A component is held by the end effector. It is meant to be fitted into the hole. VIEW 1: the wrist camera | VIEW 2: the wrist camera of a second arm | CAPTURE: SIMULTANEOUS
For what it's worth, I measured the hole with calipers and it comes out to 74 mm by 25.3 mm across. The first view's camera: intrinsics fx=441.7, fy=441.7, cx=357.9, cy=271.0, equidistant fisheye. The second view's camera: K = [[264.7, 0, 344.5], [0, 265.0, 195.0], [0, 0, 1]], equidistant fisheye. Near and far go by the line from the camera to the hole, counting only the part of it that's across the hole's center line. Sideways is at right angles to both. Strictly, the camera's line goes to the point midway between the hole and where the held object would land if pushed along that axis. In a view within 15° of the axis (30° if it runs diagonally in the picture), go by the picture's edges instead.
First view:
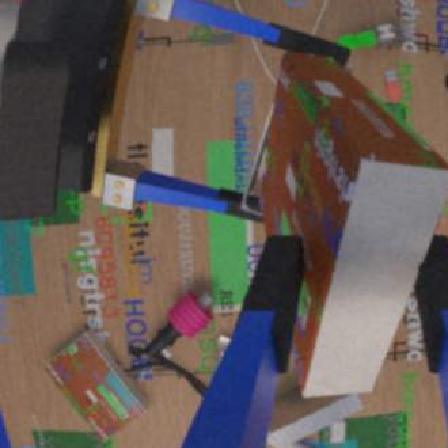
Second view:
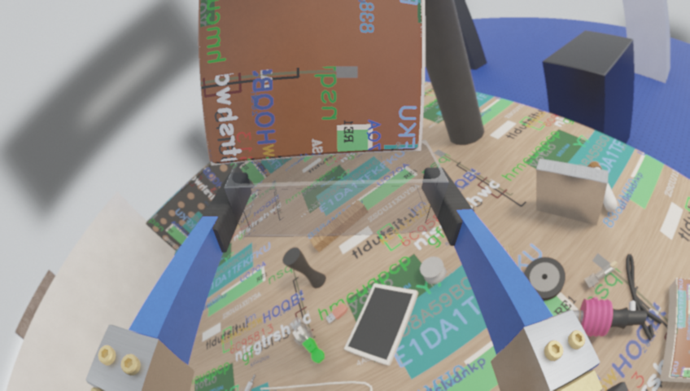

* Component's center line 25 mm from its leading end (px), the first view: (304, 157)
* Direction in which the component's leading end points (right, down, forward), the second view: [0.01, 0.91, 0.41]
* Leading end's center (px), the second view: (314, 148)
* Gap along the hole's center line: 5 mm
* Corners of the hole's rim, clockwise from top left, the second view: (246, 145), (424, 141), (444, 178), (228, 184)
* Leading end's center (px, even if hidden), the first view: (294, 134)

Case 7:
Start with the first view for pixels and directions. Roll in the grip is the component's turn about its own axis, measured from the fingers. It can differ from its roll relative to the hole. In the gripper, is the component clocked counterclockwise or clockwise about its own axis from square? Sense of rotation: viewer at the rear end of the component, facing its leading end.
Clockwise
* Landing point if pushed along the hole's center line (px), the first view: (295, 131)

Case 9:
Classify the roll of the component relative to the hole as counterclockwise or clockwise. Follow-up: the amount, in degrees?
9° counterclockwise

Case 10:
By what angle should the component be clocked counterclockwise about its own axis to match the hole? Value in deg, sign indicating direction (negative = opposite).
-9
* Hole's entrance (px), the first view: (290, 146)
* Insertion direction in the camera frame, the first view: [0.00, -0.55, 0.84]
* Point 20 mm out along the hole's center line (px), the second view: (334, 107)

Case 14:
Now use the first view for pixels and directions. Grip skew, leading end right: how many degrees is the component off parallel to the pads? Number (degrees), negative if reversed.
-16

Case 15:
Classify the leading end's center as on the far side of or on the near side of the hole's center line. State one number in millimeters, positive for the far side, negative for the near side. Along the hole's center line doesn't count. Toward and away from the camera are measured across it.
-7
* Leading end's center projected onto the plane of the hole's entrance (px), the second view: (315, 159)
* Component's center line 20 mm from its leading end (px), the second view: (312, 91)
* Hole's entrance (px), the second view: (335, 158)

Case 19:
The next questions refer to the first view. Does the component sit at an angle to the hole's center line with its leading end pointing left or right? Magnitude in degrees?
18° left

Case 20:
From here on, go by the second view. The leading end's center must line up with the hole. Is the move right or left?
Right

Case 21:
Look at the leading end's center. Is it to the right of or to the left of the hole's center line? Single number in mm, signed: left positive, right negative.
7

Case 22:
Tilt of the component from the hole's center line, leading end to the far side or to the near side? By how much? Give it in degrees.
18° to the near side

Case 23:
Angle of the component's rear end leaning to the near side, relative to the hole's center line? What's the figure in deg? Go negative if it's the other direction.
-18
